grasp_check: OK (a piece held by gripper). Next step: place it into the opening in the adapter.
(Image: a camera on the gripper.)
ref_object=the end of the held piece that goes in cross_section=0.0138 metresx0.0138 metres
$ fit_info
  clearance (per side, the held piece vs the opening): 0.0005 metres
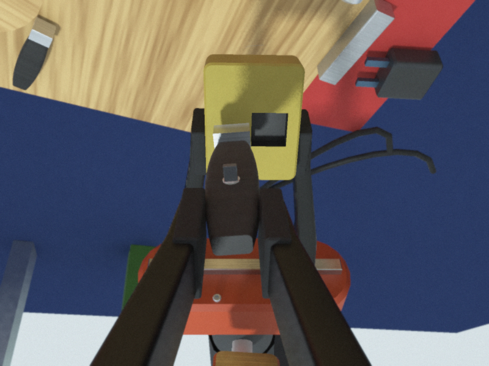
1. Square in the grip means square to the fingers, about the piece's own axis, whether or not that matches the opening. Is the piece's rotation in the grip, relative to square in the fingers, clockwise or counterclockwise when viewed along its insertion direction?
Counterclockwise
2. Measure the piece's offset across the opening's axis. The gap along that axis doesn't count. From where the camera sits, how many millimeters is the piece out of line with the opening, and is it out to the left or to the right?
15.1 mm, to the left
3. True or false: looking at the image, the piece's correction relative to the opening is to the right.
True
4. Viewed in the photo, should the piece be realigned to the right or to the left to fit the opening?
Right
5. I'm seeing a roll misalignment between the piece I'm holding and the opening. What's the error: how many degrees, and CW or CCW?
5.0° CCW
